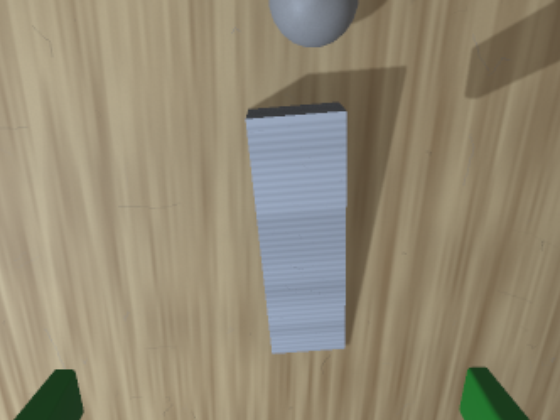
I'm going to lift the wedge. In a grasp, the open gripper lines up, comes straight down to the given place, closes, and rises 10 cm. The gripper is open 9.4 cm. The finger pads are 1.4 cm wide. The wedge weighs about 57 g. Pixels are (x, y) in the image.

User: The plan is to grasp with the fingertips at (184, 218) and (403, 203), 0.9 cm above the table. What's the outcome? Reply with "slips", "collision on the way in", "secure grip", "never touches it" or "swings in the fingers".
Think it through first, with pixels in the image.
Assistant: Way in: clear.
The fingers overlap it by 1.1 cm from their tips.
Width at the pads: 3.6 cm
Once gripped, the pads press on it head-on.
Weight: about 57 g
Center of mass: (300, 213), 0.2 cm horizontally from the middle of where it's gripped
The pads can hold that.
Answer: secure grip
